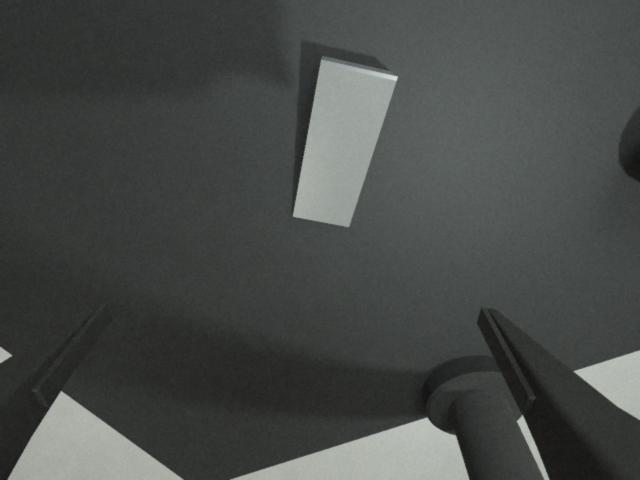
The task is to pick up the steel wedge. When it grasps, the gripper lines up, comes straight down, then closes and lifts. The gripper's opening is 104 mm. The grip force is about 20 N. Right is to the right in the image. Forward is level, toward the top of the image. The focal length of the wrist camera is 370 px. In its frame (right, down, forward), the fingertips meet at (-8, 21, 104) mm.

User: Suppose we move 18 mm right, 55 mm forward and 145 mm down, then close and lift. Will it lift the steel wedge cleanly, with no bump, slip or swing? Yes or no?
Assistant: No

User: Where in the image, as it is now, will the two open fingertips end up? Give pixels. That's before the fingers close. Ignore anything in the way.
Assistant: (250, 58) and (441, 57)

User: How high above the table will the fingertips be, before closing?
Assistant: 7 mm
